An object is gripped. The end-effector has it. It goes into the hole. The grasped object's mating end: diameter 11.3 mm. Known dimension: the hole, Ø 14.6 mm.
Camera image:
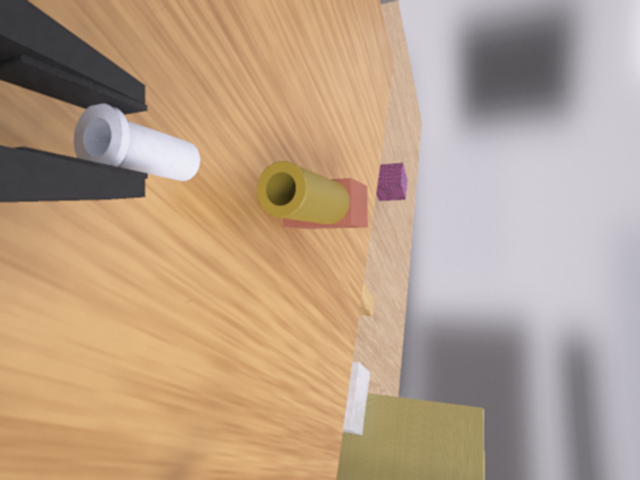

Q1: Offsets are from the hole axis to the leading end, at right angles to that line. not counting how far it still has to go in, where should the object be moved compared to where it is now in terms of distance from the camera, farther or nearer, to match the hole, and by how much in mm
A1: farther, 1 mm

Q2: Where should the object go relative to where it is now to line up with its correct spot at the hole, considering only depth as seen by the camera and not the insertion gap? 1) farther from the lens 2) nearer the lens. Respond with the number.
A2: 1
